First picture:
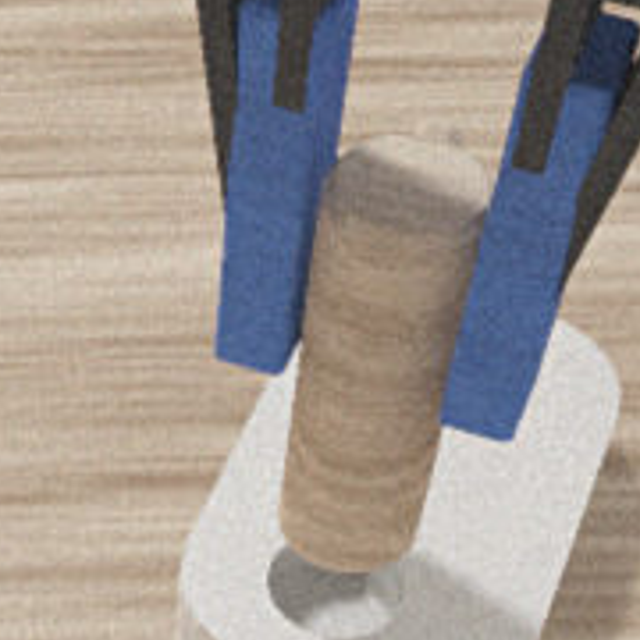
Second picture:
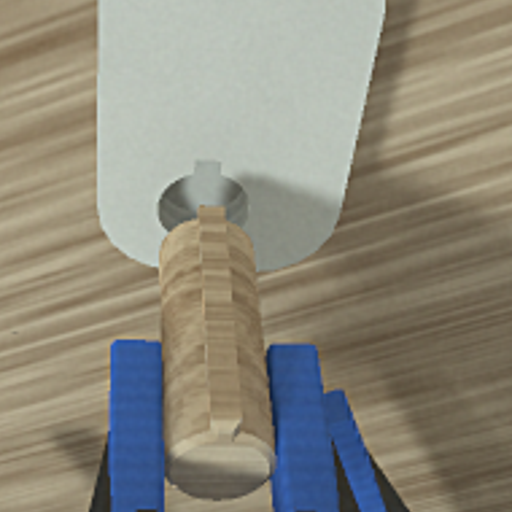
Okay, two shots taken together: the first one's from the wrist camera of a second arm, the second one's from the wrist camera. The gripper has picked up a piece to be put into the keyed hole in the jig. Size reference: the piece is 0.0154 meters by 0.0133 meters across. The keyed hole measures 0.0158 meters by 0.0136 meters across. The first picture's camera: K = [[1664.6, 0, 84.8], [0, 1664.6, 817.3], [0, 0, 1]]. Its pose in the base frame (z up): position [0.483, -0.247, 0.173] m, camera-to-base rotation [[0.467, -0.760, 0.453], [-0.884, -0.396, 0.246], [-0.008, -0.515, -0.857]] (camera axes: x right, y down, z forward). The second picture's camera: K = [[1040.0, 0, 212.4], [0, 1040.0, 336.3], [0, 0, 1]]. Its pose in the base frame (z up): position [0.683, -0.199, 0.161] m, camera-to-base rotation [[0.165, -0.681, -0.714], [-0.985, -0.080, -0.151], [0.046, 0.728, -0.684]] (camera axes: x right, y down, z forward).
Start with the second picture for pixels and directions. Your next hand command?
It's lined up and straight, so push it straight in.
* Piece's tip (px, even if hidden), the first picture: (346, 524)
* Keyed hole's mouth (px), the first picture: (335, 583)
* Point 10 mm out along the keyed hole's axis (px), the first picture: (348, 515)
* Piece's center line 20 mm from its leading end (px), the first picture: (377, 366)
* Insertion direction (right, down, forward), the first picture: [0.01, 0.52, 0.86]
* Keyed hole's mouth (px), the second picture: (203, 209)
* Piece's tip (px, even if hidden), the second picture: (206, 250)
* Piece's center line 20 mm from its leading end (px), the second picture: (212, 355)
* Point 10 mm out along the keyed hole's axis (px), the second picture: (206, 255)
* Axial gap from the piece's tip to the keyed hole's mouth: 8.8 mm
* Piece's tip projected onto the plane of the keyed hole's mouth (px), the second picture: (203, 209)
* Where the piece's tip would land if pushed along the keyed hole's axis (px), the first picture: (335, 583)
